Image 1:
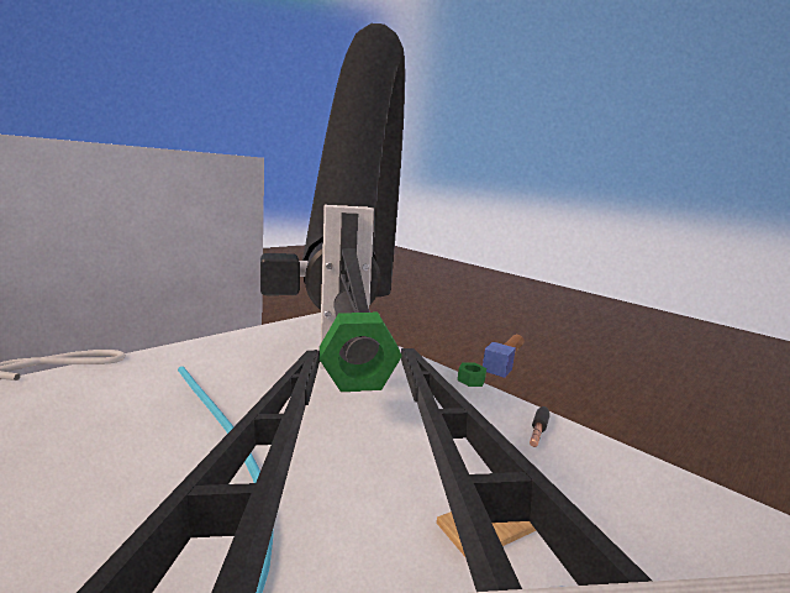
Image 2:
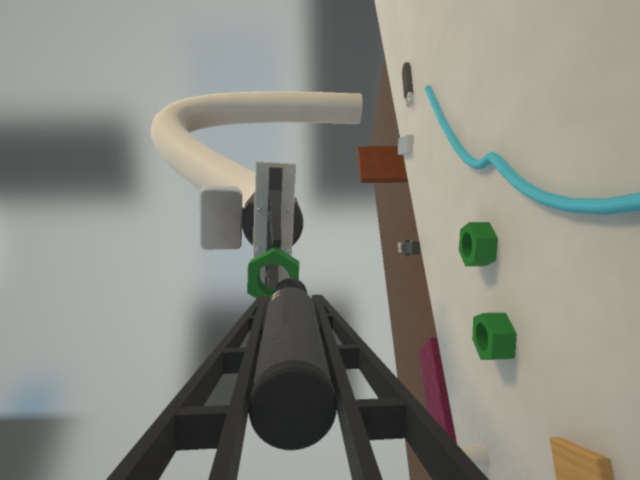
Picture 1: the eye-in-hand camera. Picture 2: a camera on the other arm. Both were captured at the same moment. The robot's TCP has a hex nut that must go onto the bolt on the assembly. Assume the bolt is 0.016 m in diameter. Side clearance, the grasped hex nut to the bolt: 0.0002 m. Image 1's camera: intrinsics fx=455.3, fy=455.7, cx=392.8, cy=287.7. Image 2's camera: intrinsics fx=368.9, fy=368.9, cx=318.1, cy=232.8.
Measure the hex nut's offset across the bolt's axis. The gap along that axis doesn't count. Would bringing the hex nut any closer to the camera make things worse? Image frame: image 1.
Yes
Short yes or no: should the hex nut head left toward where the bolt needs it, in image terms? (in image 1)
No
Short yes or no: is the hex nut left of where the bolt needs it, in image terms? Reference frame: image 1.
Yes
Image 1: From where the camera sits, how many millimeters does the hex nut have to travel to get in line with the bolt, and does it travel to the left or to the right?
1.3 mm, to the right
